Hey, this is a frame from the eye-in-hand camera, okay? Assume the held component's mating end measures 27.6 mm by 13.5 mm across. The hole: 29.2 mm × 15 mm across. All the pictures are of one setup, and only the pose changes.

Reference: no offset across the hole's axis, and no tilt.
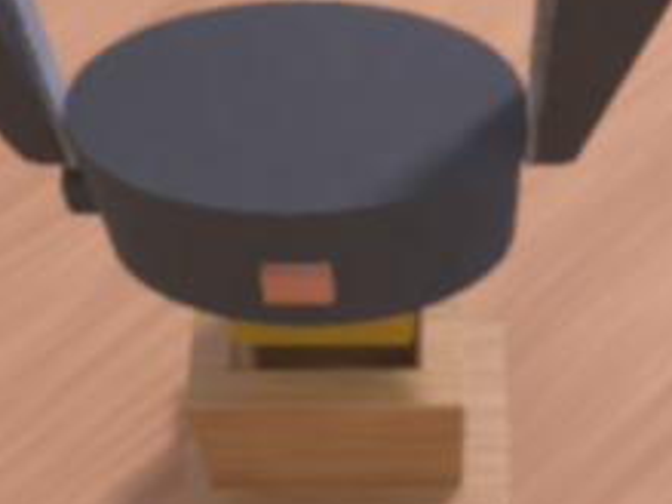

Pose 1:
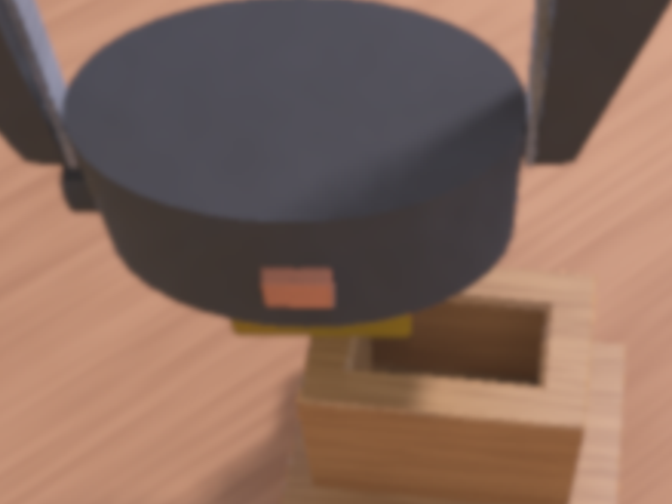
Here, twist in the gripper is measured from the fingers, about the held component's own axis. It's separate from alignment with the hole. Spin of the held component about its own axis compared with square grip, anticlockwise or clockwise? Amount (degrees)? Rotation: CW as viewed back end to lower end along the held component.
0.0°
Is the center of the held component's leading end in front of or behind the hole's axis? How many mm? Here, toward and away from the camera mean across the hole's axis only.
7.4 mm behind
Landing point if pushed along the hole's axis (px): (324, 305)
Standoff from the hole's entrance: 0.6 mm

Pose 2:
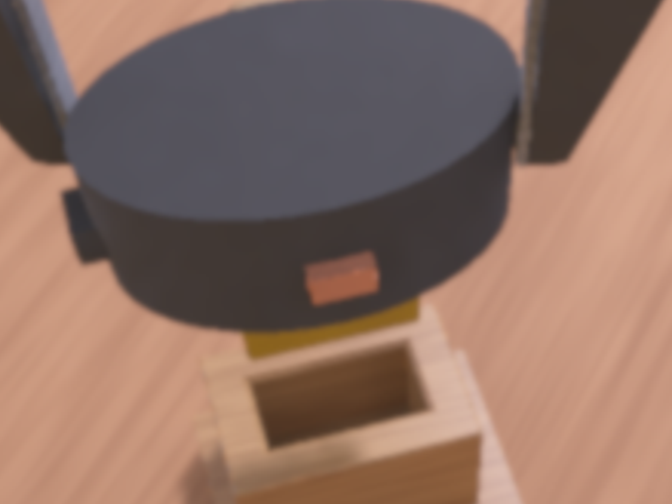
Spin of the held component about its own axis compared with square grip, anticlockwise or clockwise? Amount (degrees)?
16.7° anticlockwise
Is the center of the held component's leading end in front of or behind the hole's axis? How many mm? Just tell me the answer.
0.2 mm behind
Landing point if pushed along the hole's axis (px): (337, 393)
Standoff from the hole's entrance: 21.3 mm

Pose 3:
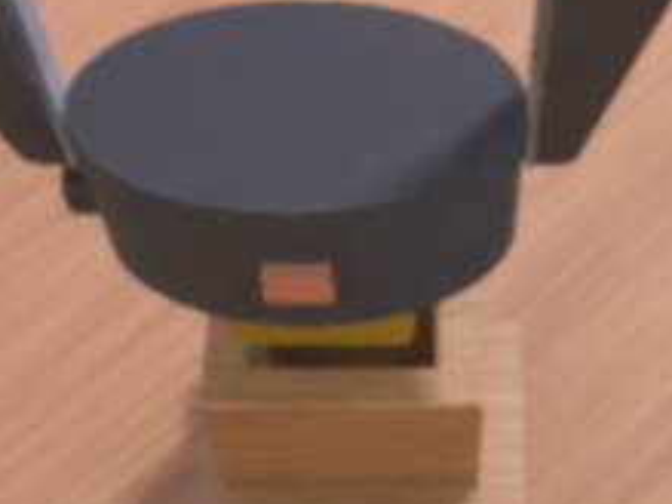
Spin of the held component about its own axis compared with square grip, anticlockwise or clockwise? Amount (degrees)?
0.0°
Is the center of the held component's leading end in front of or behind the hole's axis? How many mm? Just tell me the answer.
1.6 mm behind
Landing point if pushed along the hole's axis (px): (326, 321)
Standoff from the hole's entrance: 2.4 mm

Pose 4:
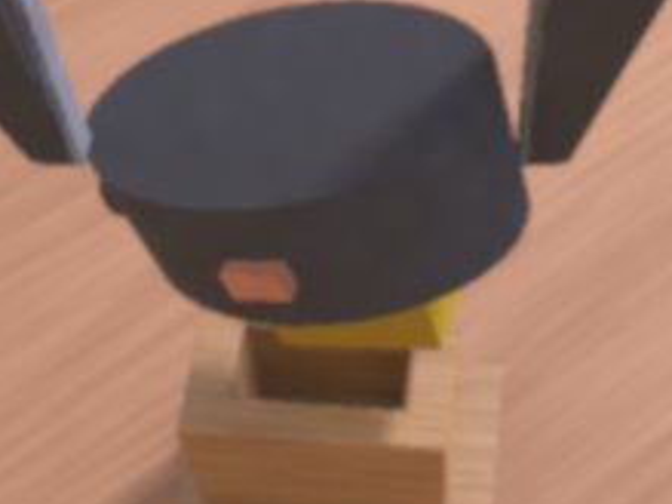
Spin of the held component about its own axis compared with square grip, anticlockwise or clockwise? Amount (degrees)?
16.3° clockwise
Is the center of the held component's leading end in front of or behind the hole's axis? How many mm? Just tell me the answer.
2.0 mm in front
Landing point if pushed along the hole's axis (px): (378, 367)
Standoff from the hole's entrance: 12.9 mm
